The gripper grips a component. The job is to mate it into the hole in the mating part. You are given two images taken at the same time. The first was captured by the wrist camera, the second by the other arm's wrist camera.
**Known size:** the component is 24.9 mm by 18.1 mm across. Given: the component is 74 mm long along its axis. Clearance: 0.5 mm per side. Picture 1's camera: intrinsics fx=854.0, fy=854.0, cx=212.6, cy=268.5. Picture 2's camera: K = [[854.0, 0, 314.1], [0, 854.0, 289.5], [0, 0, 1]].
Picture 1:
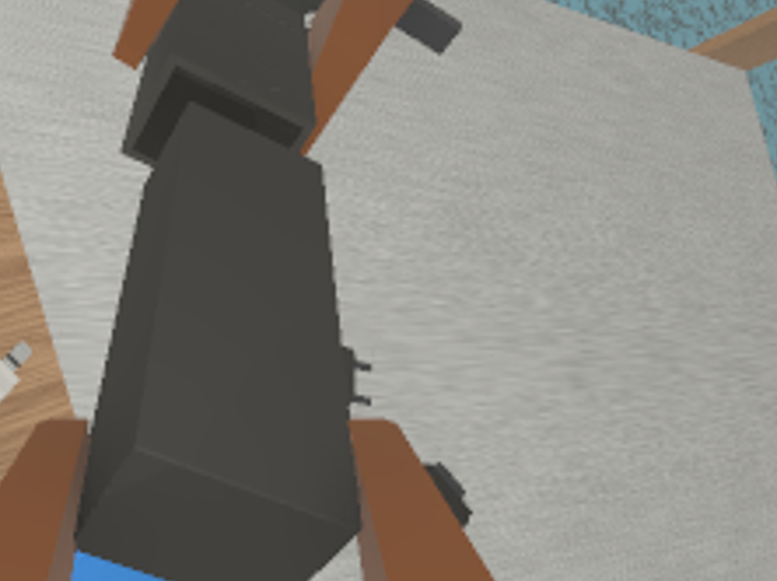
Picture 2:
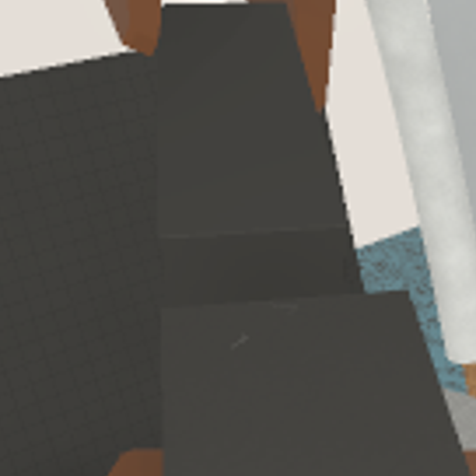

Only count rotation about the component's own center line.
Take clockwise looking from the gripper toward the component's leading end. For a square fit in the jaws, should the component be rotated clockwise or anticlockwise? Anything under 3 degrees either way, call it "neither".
anticlockwise
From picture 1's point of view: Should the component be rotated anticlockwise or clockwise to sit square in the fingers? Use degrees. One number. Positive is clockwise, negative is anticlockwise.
-27
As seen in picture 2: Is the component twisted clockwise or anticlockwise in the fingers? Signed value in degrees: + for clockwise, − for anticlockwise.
-27
